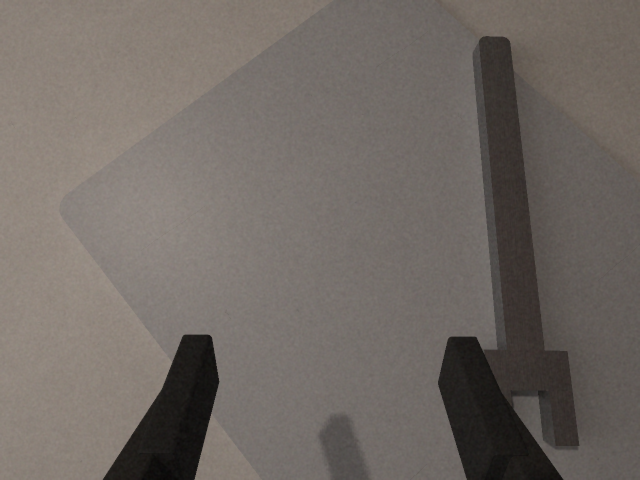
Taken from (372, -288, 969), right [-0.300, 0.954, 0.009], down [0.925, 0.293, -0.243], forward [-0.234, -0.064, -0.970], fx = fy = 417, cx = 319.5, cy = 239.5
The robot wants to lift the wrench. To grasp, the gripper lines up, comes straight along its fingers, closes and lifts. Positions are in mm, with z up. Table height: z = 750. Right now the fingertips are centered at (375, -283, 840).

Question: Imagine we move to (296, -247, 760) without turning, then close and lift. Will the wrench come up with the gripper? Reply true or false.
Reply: false
